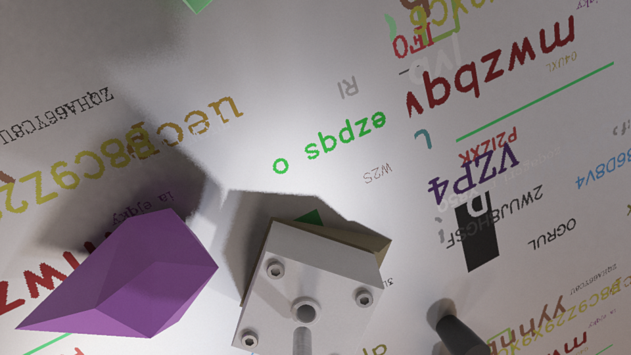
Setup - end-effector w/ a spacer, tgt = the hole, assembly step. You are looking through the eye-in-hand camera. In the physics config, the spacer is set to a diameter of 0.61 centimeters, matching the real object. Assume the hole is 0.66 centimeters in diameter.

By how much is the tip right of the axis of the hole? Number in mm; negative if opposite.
-0.9
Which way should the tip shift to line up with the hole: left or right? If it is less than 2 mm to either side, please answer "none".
none
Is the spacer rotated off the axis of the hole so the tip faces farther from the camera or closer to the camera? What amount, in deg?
2.1° farther
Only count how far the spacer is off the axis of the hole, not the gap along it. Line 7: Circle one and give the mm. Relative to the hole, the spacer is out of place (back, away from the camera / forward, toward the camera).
Back, away from the camera, 4.5 mm
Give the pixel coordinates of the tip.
(302, 334)
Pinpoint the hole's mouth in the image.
(306, 313)
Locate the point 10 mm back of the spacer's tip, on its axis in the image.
(302, 353)
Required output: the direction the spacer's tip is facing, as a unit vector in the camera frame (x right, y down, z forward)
[-0.03, -0.23, 0.97]
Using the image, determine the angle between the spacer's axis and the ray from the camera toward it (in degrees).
34.1
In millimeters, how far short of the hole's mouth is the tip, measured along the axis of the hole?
5.1 mm
